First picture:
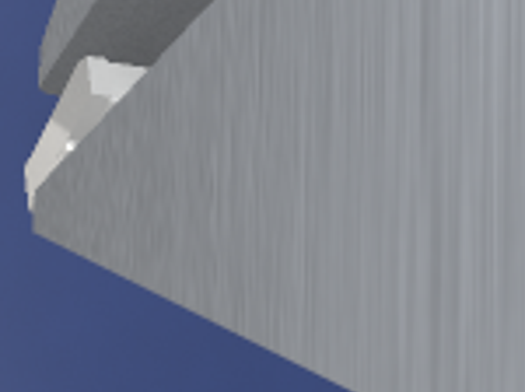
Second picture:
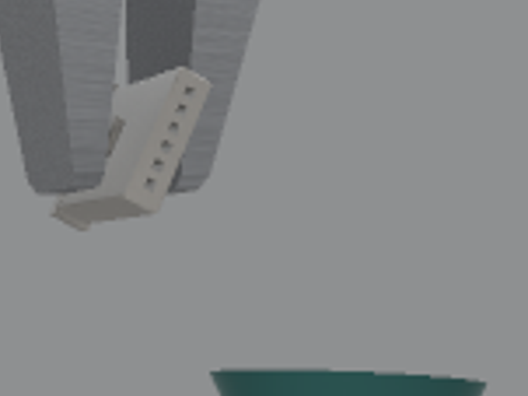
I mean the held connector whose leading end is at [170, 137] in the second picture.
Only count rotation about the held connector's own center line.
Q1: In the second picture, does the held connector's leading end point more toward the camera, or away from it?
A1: toward

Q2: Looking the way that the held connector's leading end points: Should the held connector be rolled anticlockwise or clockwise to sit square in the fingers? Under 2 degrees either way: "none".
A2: clockwise

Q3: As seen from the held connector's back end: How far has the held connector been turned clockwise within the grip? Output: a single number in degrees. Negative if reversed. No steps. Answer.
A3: -24
